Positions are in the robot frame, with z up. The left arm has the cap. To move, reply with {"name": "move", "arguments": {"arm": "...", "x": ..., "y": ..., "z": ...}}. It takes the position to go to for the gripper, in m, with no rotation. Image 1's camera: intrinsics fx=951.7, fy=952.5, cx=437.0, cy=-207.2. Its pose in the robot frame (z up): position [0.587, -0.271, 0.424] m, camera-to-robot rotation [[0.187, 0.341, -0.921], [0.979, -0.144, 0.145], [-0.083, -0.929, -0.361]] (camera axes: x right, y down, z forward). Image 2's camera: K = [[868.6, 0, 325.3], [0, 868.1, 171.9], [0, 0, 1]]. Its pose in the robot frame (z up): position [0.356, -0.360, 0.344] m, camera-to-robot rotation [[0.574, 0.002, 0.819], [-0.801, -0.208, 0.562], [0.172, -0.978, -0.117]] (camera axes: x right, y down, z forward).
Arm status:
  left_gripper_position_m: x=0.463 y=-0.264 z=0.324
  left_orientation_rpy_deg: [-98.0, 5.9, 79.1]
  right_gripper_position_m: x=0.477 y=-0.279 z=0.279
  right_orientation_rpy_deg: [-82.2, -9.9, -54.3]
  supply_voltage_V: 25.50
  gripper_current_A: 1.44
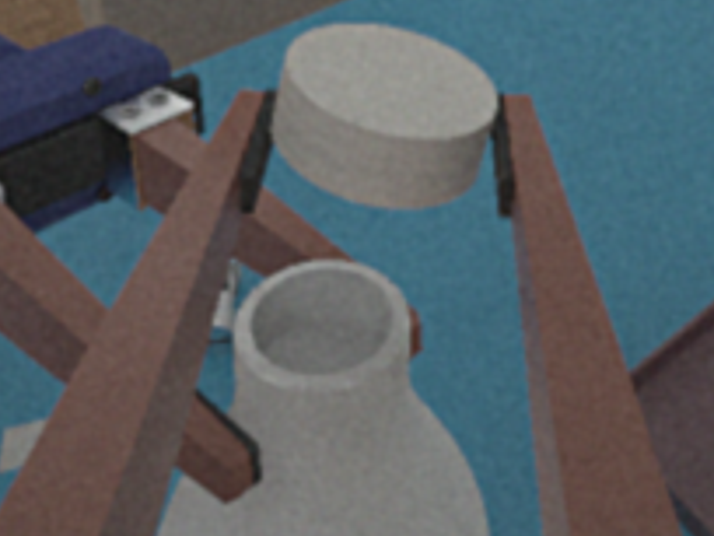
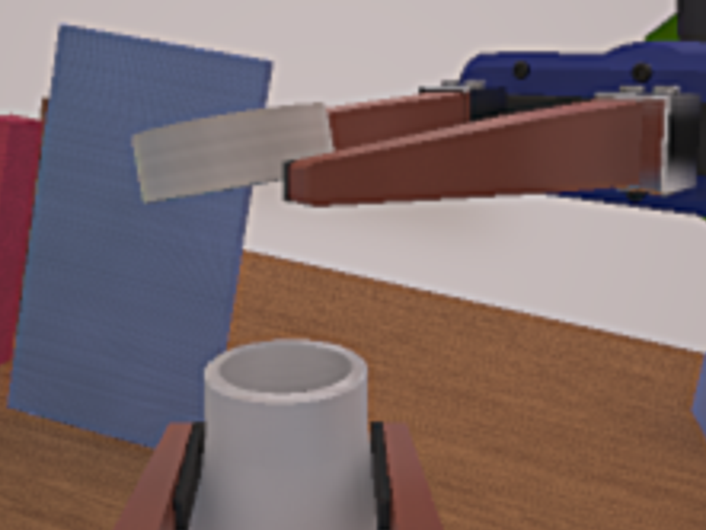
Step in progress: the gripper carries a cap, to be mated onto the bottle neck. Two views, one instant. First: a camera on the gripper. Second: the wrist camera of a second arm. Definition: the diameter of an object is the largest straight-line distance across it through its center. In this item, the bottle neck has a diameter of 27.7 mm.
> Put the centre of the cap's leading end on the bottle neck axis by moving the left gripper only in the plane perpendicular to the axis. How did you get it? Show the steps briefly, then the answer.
Now at x=0.463 y=-0.264 z=0.324
Move by x=0.000 y=-0.008 z=0.001
x: 0.463 + 0.000 = 0.463
y: -0.264 - 0.008 = -0.272
z: 0.324 + 0.001 = 0.325
So: {"name": "move", "arguments": {"arm": "left", "x": 0.463, "y": -0.272, "z": 0.325}}

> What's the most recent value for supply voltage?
25.50 V
